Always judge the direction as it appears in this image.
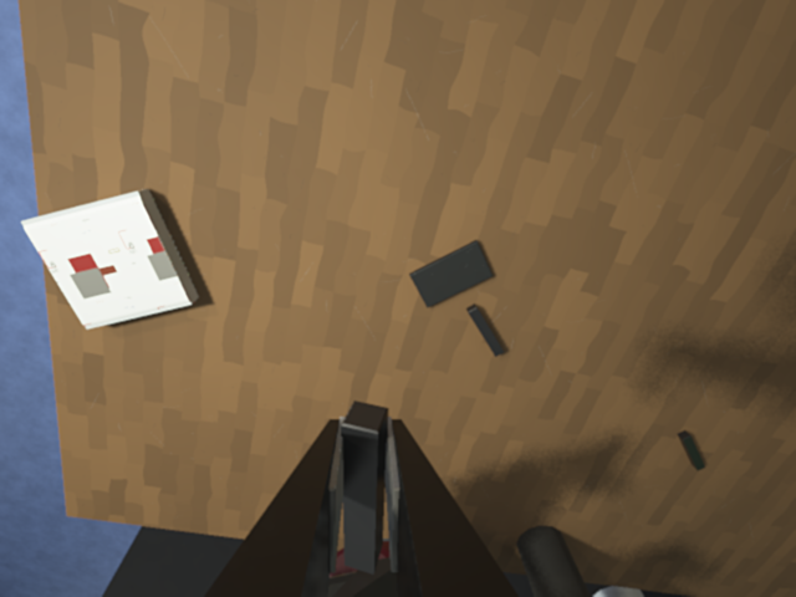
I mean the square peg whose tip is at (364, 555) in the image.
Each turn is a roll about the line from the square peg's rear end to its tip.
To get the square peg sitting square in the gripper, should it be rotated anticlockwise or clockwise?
anticlockwise
